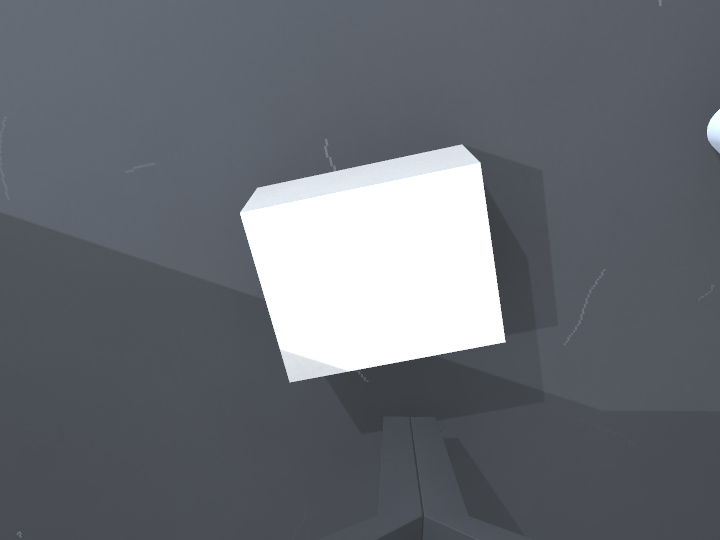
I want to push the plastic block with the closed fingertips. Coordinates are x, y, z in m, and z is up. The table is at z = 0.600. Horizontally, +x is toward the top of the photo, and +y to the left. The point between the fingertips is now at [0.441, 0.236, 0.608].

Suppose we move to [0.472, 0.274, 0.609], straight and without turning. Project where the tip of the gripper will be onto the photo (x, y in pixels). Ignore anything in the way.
[213, 321]

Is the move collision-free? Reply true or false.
false

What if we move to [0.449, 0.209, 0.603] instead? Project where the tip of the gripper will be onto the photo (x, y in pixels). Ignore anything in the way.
[531, 406]
